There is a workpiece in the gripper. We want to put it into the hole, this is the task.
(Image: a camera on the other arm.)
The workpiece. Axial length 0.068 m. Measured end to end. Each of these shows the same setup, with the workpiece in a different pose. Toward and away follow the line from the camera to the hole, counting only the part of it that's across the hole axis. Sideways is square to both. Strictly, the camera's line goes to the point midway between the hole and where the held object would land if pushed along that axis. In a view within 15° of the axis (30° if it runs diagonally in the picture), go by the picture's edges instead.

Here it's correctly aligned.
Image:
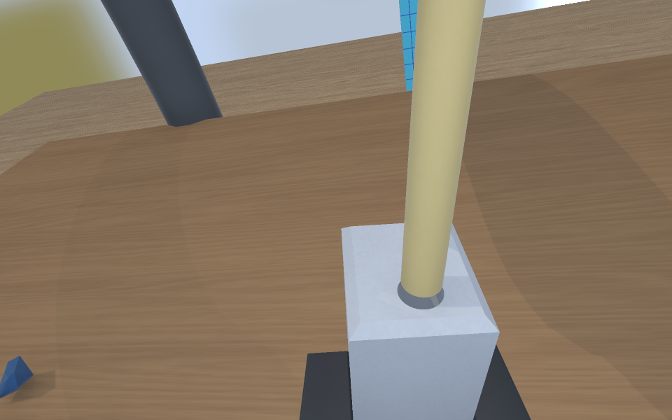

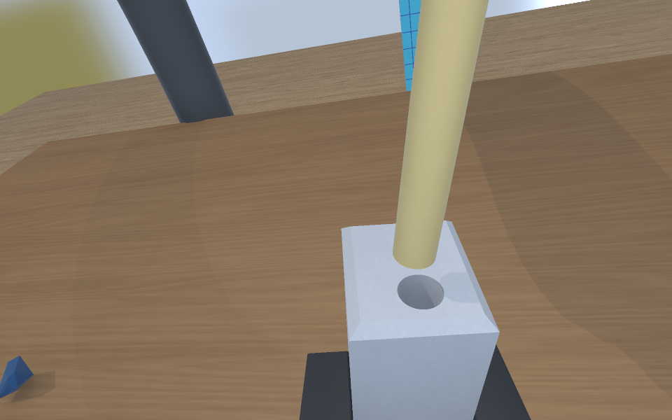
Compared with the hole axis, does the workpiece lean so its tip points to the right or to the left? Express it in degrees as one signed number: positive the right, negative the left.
-3

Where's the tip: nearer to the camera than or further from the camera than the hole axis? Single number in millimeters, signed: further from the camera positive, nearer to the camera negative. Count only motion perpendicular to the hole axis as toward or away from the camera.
0.6

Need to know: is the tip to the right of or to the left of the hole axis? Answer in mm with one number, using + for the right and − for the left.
-1.7

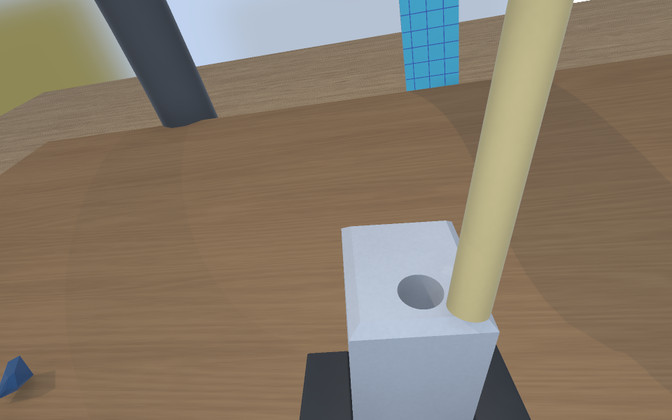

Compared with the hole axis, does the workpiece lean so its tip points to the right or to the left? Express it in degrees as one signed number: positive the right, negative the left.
-2

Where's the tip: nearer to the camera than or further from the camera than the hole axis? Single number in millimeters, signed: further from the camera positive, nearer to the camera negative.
-2.5

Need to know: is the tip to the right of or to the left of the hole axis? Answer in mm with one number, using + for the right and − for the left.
8.2

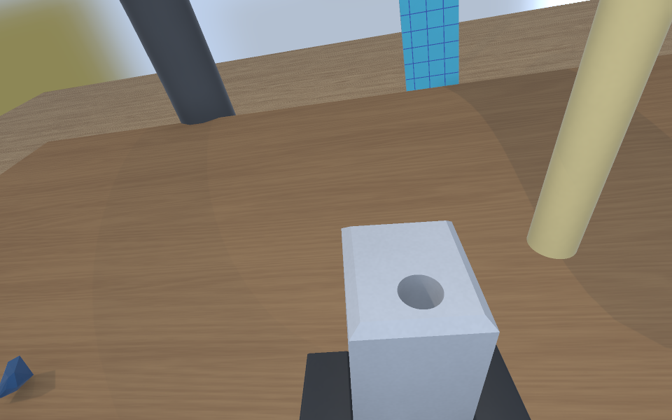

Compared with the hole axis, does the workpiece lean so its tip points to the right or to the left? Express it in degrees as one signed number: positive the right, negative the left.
0

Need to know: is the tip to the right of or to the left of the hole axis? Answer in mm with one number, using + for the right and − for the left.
18.2

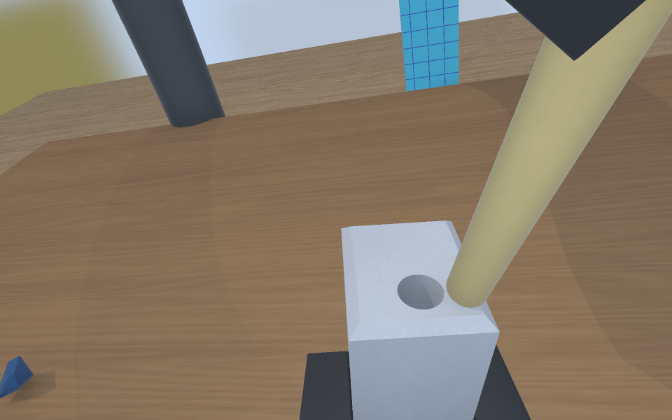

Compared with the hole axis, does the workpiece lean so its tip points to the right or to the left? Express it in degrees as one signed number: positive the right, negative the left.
-6

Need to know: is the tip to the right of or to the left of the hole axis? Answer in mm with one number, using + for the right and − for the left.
7.7

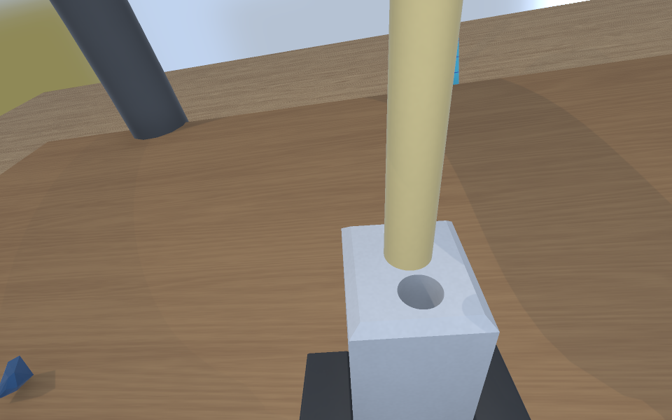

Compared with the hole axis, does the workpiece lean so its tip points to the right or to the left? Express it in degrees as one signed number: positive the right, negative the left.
0

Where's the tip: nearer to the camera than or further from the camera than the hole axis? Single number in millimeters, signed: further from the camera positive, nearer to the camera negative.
-4.9

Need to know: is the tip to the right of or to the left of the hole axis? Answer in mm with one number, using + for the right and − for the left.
-2.6

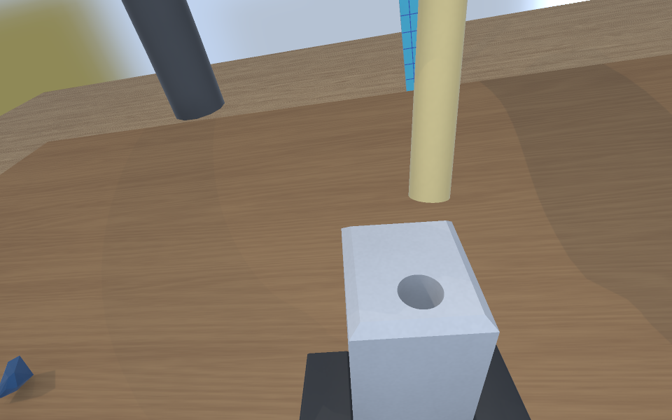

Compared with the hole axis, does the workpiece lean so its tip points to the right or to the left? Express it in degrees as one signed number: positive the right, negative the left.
2

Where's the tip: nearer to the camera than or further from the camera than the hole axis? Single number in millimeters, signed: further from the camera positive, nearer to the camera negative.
9.9

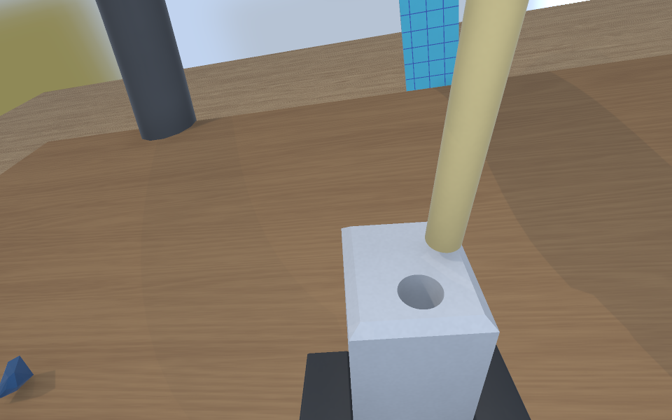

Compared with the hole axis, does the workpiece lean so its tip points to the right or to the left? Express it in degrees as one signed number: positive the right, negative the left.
-3

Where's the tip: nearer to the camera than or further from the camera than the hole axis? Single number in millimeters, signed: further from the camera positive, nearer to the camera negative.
12.1

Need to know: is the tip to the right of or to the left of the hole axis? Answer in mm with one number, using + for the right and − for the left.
3.0
